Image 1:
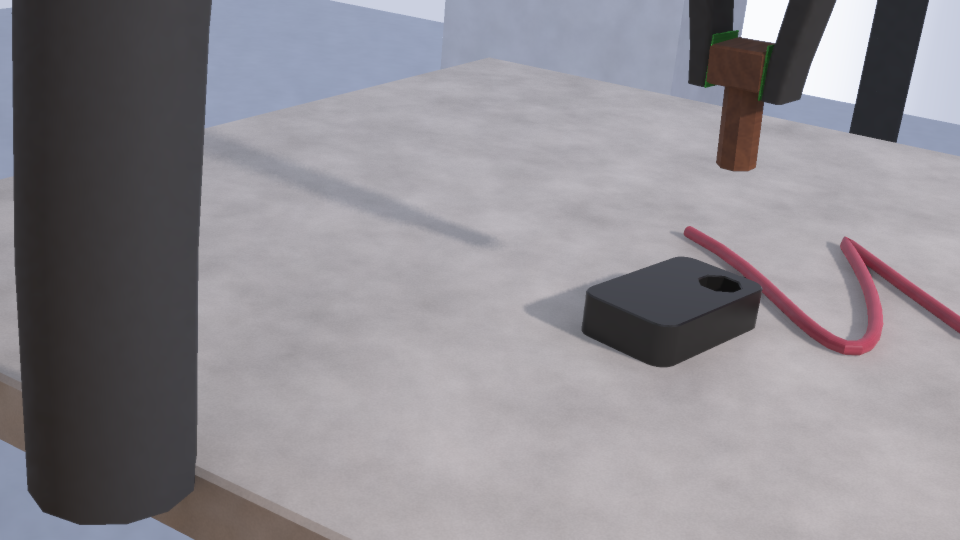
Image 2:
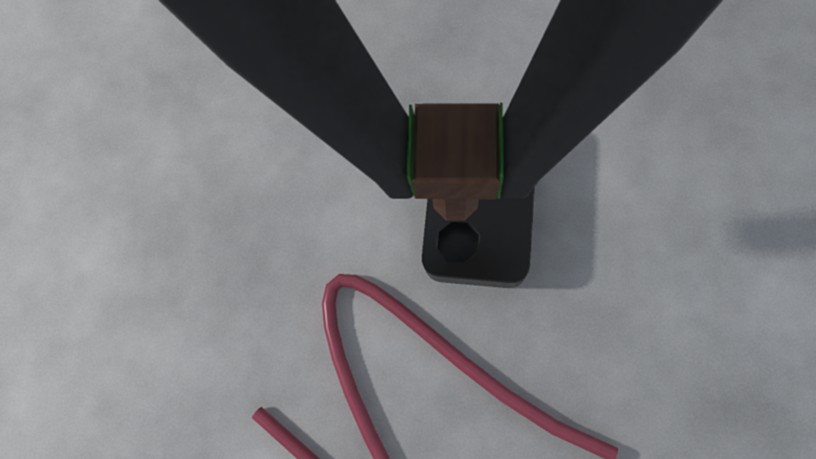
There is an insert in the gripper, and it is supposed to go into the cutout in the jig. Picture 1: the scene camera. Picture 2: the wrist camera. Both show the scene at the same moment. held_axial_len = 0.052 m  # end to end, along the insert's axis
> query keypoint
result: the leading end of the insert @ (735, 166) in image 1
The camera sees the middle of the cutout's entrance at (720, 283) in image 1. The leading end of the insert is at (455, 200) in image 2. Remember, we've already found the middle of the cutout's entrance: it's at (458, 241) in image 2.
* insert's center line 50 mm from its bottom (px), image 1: (749, 50)
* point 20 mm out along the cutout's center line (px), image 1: (727, 242)
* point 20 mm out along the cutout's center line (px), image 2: (456, 231)
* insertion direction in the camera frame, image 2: [0.11, 0.23, 0.97]
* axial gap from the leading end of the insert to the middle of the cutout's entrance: 55.9 mm
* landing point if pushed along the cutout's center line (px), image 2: (459, 232)
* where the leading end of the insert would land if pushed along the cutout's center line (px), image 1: (714, 285)

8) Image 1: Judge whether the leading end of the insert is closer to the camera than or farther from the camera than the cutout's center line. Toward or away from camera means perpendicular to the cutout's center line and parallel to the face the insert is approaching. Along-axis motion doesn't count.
closer

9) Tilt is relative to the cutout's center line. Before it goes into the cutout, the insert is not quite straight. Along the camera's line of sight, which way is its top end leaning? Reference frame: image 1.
Toward the camera

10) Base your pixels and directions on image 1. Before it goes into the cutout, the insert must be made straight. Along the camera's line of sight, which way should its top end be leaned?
Away from the camera

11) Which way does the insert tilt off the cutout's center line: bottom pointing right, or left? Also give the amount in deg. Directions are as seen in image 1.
right, 3 degrees

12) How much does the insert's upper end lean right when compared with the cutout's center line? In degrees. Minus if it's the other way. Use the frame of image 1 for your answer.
-3
